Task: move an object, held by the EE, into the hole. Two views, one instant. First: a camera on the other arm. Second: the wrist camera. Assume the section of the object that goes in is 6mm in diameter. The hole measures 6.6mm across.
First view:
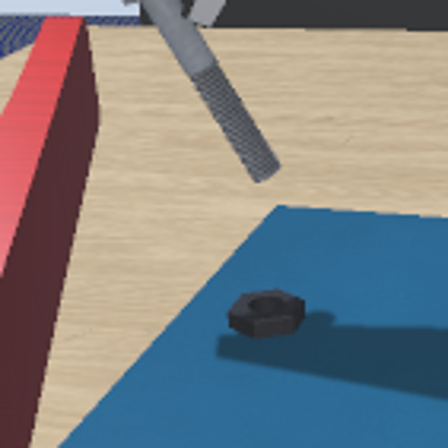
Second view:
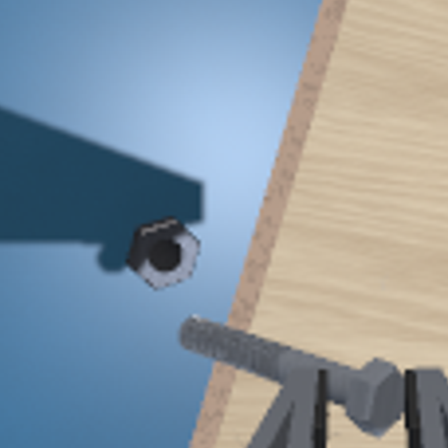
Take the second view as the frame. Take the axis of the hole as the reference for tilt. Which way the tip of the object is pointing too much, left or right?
It points too much to the left.
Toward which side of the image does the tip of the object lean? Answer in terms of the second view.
Left
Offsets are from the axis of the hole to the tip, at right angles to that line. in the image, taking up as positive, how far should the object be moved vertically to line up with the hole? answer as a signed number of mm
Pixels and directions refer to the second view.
+6.3 mm
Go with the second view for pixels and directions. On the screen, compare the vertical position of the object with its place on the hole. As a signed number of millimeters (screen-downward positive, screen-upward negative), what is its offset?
+6.3 mm
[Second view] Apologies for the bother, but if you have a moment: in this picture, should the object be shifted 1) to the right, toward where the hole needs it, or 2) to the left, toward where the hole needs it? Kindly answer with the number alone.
1
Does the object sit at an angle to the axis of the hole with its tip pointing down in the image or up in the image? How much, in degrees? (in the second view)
1° down
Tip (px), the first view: (267, 173)
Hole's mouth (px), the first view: (266, 304)
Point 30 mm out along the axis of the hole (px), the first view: (257, 142)
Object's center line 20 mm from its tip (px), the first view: (209, 79)
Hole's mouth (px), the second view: (165, 255)
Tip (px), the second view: (190, 332)
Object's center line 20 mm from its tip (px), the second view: (277, 362)
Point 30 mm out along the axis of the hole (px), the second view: (209, 312)
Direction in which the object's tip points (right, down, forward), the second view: [-0.78, -0.12, 0.62]
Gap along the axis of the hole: 22.1 mm
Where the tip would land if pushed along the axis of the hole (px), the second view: (160, 288)
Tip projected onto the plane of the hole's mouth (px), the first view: (273, 288)
